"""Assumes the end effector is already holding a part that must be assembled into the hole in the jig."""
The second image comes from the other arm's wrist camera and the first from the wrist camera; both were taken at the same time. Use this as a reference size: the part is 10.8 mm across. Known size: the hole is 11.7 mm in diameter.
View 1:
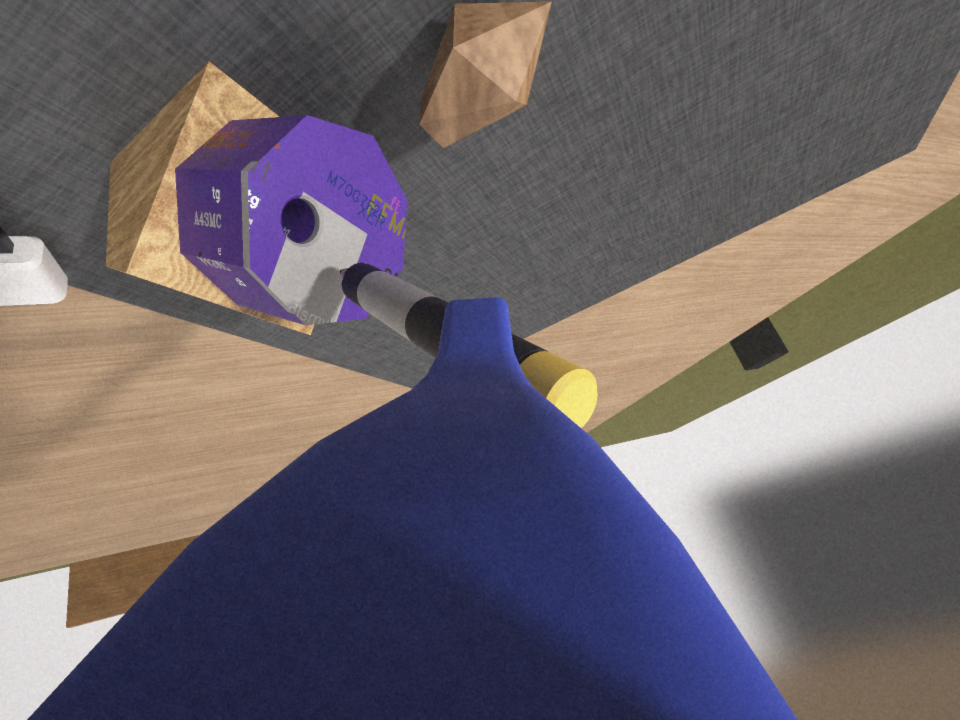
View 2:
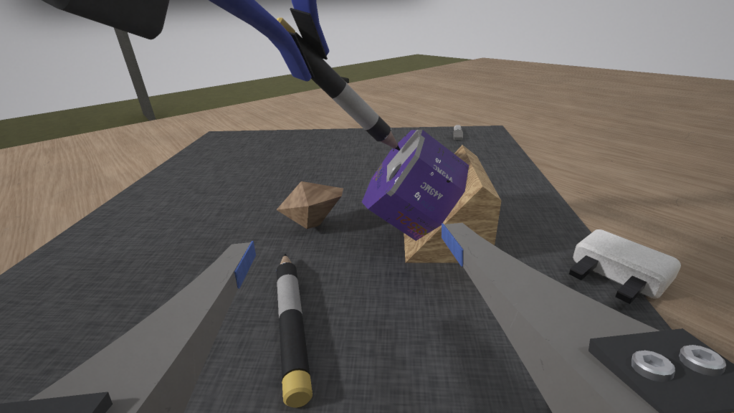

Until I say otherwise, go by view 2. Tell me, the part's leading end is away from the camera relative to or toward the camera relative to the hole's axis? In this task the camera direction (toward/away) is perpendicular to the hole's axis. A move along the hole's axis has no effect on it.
Away
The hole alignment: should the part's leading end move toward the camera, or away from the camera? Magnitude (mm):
Toward, 12.8 mm
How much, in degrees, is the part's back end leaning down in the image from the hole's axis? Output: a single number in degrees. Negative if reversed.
-6
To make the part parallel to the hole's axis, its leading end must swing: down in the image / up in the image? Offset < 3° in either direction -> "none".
Up
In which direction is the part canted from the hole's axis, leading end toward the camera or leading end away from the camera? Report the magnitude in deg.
Away, 20°
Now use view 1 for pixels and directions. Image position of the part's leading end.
[341, 271]
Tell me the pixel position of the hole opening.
[303, 221]
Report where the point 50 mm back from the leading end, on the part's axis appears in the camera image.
[424, 319]
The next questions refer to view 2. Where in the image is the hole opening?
[394, 171]
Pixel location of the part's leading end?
[399, 149]
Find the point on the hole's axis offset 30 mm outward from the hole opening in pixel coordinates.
[350, 140]
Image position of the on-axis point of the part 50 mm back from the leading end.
[340, 92]
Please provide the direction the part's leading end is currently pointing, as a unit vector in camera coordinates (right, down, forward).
[0.65, 0.50, 0.57]
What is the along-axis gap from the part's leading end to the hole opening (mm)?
1.7 mm
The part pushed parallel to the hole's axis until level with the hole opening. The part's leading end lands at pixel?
[401, 151]
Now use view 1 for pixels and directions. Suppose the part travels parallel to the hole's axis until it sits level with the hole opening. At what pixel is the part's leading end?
[337, 270]
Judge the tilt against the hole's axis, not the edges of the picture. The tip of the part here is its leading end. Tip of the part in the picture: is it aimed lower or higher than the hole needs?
higher
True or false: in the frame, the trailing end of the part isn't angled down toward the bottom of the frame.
False
